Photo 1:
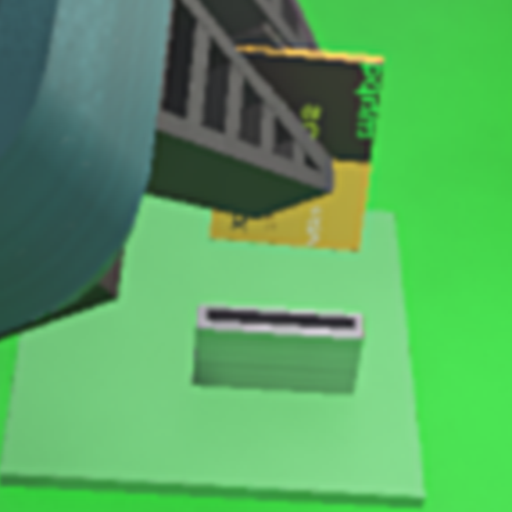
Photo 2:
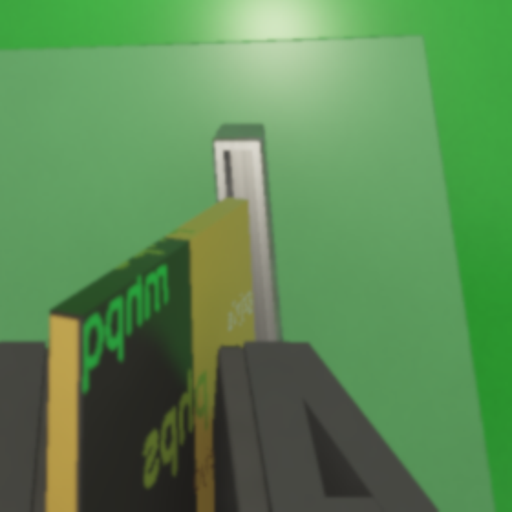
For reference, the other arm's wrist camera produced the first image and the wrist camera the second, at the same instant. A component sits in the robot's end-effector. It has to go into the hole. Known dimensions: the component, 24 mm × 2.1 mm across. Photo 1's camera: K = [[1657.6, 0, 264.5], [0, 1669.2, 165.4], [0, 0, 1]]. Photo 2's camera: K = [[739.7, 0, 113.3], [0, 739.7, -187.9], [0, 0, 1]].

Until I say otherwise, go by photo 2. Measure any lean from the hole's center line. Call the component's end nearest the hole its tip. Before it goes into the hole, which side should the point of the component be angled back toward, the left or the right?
It should be angled back toward the left.
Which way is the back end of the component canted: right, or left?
It's canted left.
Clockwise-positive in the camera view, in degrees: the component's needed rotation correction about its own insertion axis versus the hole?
-2°
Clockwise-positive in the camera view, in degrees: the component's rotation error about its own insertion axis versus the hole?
2°
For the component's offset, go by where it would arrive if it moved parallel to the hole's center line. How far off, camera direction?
1 mm too far from the camera.
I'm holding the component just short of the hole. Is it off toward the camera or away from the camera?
It's off away from the camera.
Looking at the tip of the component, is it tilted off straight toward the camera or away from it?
Toward
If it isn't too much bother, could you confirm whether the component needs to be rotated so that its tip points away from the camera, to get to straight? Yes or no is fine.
Yes
